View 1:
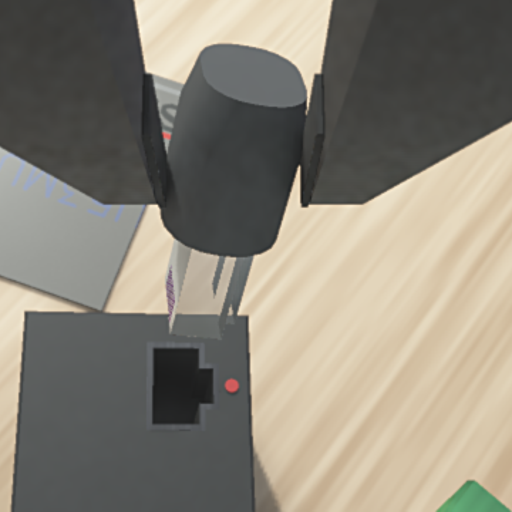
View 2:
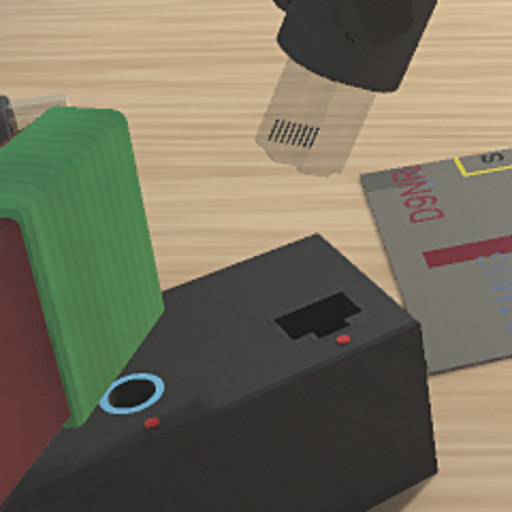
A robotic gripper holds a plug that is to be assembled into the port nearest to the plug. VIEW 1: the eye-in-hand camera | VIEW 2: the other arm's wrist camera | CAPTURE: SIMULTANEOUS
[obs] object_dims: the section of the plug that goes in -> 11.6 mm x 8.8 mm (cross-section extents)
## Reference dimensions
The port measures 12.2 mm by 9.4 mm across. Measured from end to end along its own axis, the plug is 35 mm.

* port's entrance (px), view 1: (175, 385)
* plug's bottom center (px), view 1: (191, 309)
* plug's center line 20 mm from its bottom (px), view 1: (224, 182)
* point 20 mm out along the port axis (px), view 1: (186, 339)
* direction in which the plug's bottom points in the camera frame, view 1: [-0.22, 0.84, 0.50]
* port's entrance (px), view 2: (318, 315)
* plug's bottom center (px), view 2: (297, 157)
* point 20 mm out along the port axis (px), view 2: (299, 207)
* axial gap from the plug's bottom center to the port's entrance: 28.1 mm
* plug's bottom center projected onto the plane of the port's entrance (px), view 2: (325, 313)
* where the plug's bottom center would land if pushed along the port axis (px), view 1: (176, 378)

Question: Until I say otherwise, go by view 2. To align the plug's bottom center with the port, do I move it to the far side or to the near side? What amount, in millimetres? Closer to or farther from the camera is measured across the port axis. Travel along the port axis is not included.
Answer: 0.4 mm to the near side

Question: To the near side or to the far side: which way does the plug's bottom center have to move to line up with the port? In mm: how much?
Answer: 0.4 mm to the near side

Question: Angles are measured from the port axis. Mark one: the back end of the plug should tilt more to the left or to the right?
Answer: left

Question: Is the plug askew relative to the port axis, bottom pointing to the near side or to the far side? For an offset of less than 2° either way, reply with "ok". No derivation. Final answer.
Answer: near side

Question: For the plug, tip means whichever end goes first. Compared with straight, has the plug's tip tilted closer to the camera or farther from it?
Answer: Closer to the camera.
